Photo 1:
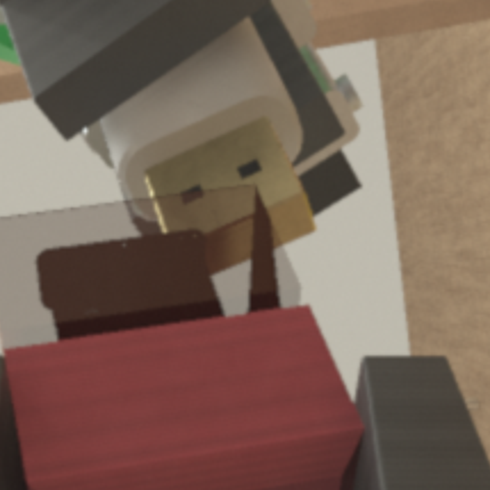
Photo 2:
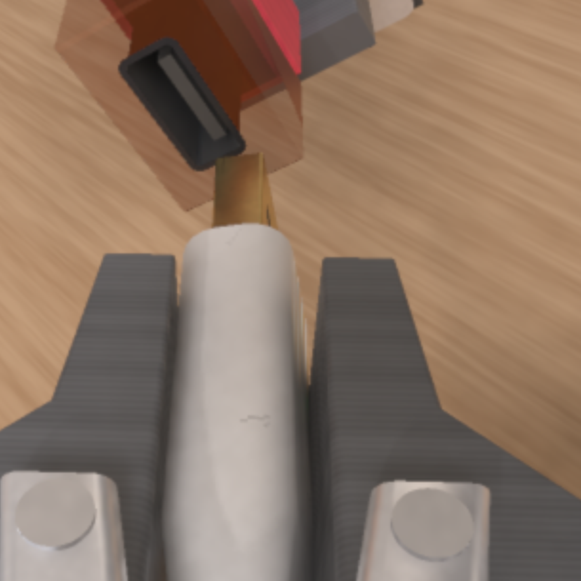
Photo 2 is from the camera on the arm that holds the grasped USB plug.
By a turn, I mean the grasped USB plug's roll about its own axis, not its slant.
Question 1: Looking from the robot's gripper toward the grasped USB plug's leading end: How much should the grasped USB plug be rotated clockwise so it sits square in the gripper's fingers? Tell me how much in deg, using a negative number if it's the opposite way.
11
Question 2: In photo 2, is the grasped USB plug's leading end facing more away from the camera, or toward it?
Away
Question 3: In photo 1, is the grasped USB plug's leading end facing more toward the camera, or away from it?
Toward
